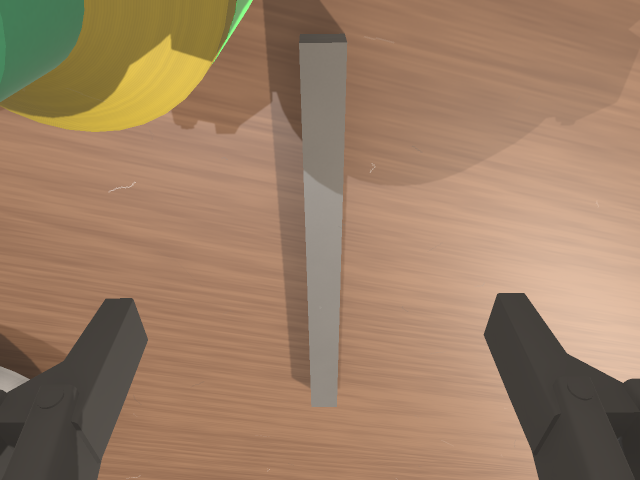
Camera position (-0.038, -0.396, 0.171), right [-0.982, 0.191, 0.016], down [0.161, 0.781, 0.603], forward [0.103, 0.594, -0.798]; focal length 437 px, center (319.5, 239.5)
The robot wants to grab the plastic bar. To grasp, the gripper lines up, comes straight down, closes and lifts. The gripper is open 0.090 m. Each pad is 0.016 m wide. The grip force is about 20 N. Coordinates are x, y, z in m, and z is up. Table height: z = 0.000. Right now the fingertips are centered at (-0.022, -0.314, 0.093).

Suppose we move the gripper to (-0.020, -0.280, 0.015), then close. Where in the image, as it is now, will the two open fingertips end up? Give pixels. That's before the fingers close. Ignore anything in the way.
(224, 241) and (426, 239)

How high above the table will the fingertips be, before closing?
0.015 m

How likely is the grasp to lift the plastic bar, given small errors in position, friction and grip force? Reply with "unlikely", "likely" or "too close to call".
unlikely

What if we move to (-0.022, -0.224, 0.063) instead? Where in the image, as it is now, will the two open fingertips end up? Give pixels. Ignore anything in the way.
(252, 408) and (459, 404)
